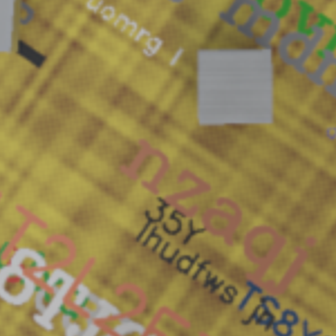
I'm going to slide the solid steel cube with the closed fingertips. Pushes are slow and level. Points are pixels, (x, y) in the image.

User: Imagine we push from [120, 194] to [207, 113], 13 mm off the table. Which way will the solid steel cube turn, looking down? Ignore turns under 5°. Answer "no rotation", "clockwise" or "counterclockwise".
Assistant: no rotation
